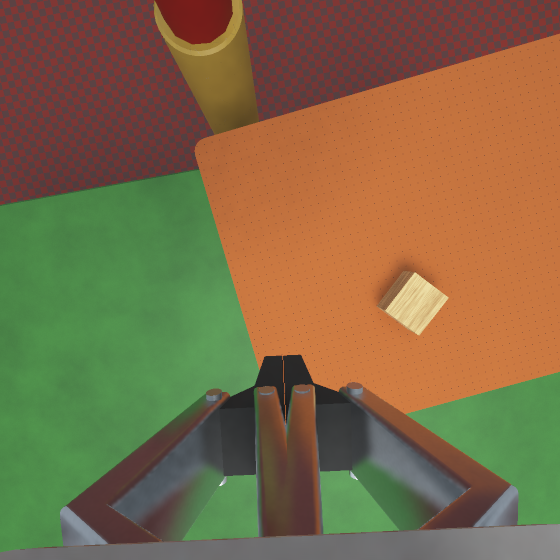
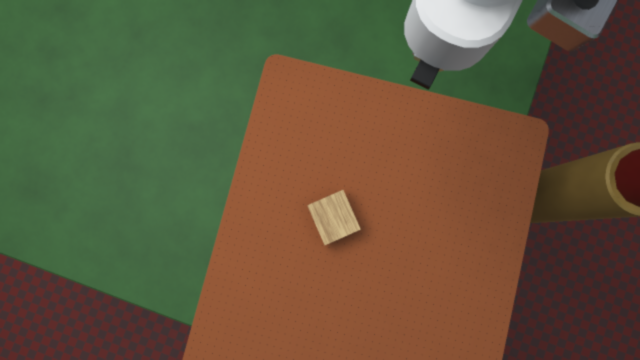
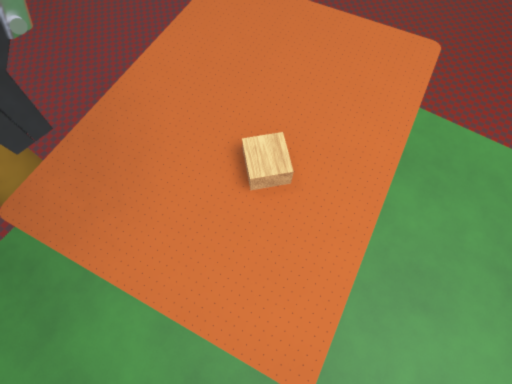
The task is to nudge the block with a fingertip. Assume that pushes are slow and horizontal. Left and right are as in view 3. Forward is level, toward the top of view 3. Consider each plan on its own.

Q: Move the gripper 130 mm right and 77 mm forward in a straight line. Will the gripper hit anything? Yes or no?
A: No

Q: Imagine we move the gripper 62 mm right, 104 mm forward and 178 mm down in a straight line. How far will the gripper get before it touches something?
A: All the way

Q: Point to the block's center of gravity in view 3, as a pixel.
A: [266, 161]

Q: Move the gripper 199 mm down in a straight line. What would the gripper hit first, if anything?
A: Nothing

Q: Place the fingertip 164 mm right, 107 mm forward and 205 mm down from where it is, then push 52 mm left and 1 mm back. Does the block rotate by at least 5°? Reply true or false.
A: false

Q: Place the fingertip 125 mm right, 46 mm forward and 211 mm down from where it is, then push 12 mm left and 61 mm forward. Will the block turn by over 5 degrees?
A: Yes

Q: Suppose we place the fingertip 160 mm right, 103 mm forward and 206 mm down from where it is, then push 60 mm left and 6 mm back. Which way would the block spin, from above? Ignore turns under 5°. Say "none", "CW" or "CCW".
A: CW

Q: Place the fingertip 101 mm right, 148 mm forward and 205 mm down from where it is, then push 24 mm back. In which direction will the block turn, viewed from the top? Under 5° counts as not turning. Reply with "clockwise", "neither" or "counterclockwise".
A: neither

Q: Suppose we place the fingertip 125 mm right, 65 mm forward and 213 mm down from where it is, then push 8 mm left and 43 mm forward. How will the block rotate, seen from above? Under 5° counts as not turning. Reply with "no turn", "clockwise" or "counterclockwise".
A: counterclockwise

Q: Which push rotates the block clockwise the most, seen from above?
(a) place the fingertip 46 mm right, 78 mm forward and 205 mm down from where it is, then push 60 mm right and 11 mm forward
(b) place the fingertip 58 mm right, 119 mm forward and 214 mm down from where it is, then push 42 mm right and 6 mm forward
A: (b)

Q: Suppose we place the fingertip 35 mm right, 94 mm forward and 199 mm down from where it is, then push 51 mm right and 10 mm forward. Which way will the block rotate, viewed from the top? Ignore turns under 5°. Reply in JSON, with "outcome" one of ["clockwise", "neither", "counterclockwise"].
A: {"outcome": "neither"}
